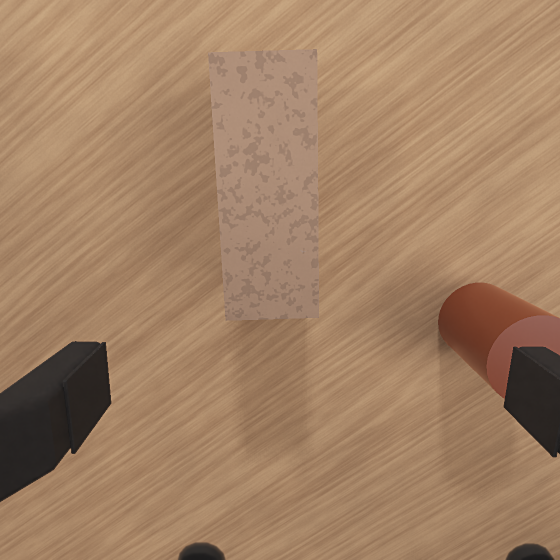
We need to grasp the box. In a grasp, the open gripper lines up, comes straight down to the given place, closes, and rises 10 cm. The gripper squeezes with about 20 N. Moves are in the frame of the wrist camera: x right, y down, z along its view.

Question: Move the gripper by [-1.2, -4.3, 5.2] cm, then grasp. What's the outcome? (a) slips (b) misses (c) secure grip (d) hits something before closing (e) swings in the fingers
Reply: c
